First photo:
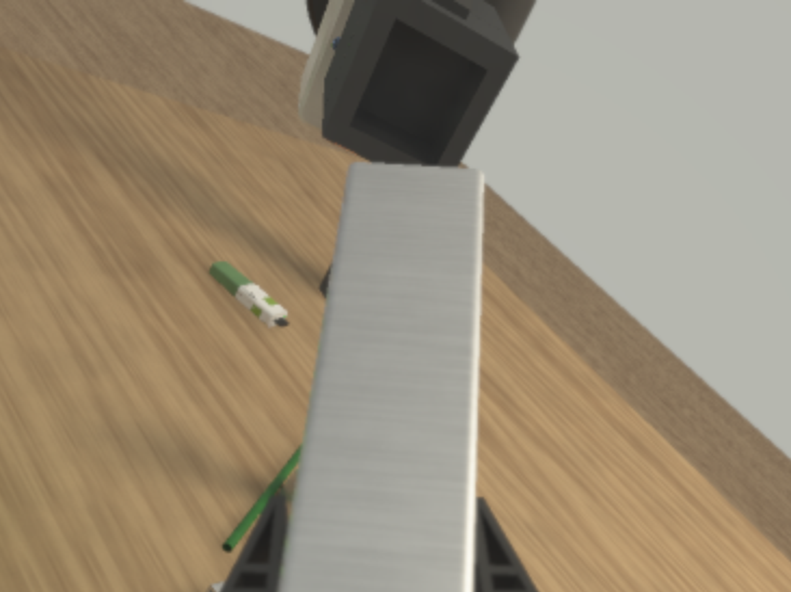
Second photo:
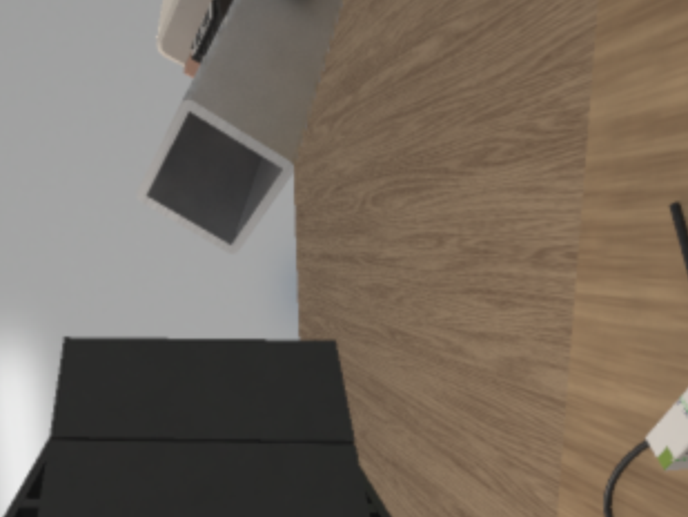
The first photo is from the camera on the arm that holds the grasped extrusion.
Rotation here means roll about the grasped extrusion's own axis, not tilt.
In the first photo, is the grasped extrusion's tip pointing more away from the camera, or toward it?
away
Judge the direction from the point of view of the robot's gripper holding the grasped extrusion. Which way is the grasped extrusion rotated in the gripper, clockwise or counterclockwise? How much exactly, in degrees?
counterclockwise, 1 degree
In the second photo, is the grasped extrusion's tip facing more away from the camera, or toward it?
toward
